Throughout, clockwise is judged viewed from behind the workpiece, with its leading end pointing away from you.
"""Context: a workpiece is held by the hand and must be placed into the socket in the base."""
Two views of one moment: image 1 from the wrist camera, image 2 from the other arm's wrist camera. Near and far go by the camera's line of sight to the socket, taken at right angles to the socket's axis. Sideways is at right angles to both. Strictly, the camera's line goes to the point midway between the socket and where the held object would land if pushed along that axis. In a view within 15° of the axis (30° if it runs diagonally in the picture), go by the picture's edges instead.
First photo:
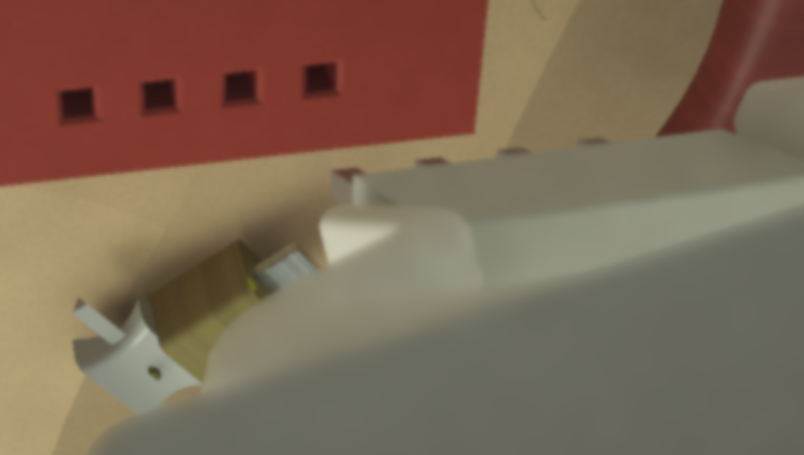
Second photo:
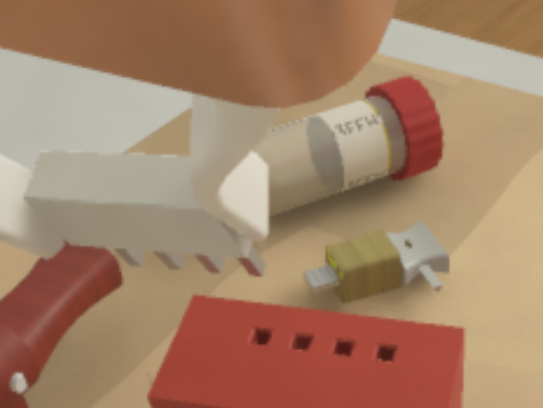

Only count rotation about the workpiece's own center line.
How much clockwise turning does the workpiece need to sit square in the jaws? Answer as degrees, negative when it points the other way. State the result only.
-9

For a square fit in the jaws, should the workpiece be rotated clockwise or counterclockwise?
Counterclockwise

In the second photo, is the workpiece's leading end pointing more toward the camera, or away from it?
Away
